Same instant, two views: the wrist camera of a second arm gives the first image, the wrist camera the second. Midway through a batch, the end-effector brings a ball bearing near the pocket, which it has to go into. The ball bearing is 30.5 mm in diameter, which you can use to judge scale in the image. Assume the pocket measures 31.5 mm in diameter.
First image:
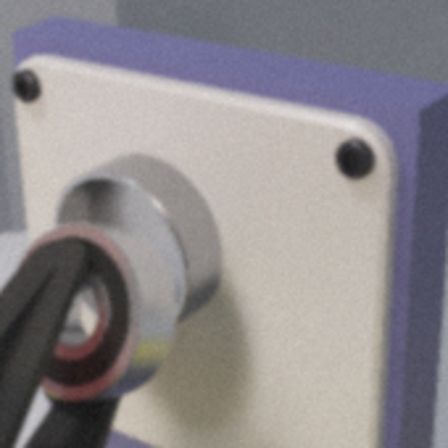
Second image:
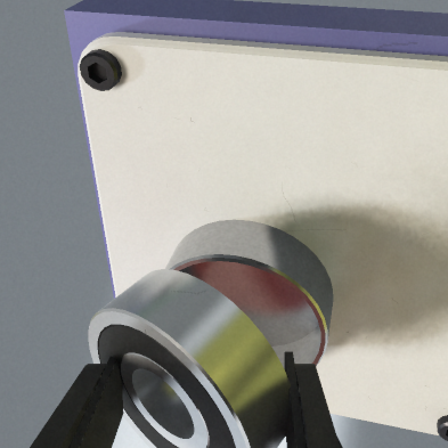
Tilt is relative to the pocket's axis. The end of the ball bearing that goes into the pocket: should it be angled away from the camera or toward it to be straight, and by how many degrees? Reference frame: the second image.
Away from the camera, 6°

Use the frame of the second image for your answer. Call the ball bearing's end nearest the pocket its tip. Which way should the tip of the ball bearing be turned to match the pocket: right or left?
Left

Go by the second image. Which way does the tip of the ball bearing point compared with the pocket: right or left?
Right

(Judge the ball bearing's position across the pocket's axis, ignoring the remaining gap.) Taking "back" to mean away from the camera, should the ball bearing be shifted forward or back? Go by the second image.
back

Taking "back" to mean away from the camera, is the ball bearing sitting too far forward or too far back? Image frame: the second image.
too far forward
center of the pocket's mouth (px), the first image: [117, 256]
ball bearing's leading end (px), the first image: [106, 312]
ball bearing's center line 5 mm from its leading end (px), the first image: [87, 312]
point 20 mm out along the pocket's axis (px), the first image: [45, 297]
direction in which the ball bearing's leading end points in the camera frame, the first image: [0.68, -0.05, 0.74]
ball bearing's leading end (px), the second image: [207, 357]
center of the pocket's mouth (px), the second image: [236, 326]
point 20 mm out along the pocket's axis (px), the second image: [205, 423]
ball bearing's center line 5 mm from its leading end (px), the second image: [184, 381]
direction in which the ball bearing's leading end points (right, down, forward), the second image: [0.60, -0.42, 0.69]
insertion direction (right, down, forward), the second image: [0.23, -0.50, 0.84]
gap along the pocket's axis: 17.8 mm
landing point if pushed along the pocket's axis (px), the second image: [236, 276]
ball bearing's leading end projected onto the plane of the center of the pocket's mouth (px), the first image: [169, 274]
